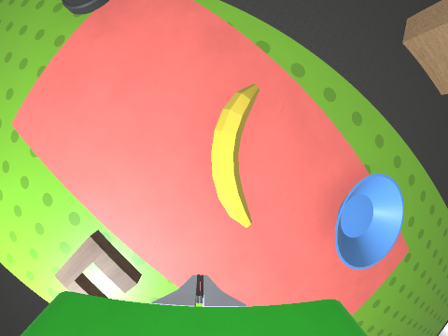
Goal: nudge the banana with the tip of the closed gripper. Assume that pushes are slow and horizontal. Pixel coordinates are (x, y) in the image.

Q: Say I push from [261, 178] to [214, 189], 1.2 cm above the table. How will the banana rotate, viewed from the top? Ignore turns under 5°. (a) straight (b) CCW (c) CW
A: c
